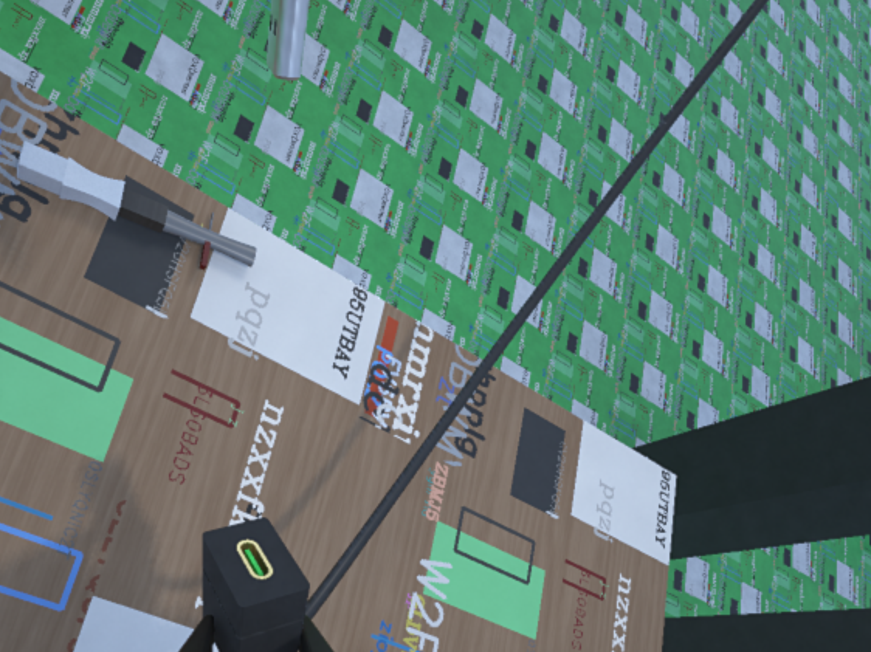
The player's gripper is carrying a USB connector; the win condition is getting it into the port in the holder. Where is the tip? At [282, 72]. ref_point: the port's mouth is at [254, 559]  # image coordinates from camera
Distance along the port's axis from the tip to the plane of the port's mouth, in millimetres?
70.1 mm

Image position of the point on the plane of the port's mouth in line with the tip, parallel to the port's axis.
[246, 583]

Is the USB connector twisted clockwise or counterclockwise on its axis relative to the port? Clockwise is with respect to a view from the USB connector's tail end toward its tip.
clockwise

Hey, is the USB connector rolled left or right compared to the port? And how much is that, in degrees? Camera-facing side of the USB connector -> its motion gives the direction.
18.6 deg left

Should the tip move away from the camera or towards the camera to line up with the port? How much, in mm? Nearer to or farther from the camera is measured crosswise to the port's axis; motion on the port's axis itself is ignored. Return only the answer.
5.8 mm away

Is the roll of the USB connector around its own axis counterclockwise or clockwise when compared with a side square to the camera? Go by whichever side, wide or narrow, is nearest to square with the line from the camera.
counterclockwise

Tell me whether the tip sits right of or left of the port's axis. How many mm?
1.1 mm left

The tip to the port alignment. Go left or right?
right
